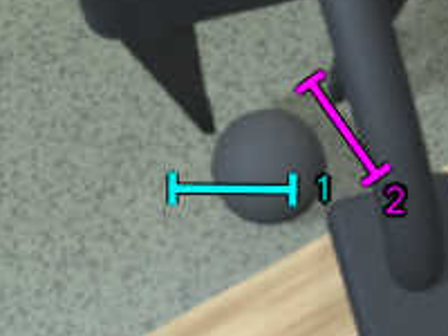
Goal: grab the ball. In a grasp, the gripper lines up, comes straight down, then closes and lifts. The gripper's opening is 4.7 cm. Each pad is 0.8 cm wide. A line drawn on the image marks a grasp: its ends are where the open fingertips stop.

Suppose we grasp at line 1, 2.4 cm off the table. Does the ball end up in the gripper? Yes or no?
No
